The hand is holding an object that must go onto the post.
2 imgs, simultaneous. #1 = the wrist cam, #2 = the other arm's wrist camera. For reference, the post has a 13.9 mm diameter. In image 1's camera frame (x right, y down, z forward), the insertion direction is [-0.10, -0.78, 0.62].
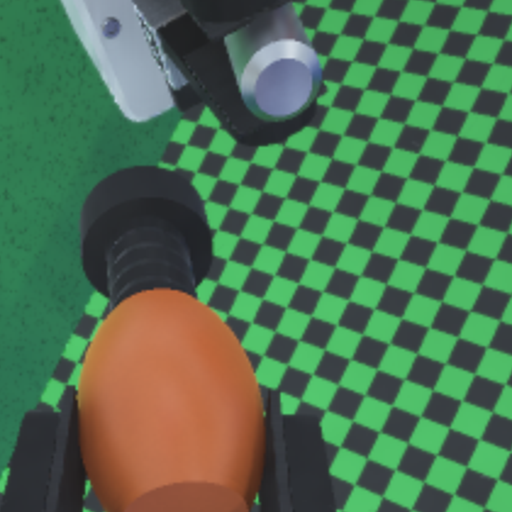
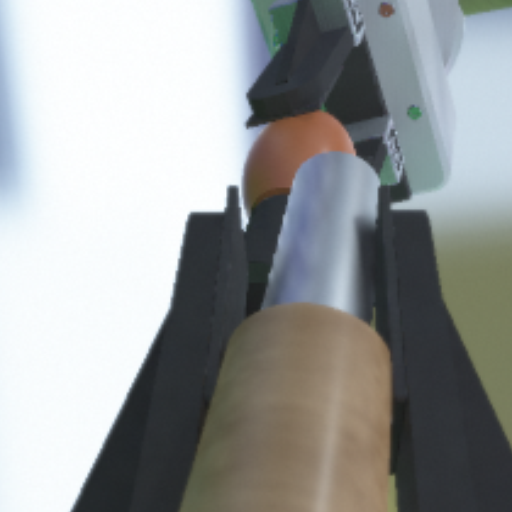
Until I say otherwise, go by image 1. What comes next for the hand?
Move the object 29.4 mm to the right and 16.3 mm toward the viewer. Then guide it straight on.
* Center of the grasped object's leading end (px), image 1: (143, 223)
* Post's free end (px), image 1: (283, 88)
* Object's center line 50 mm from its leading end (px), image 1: (170, 421)
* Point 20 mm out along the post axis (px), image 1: (308, 151)
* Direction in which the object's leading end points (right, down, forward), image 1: [-0.11, -0.76, 0.64]
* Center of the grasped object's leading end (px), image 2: (264, 312)
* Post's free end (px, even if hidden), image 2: (337, 183)
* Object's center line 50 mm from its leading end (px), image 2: (301, 173)
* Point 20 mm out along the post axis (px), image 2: (347, 126)
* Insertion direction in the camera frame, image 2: [-0.10, 0.59, -0.80]
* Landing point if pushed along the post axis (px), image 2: (261, 322)
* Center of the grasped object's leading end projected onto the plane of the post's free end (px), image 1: (142, 213)
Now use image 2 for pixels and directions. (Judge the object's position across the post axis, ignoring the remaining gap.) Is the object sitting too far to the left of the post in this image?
Yes
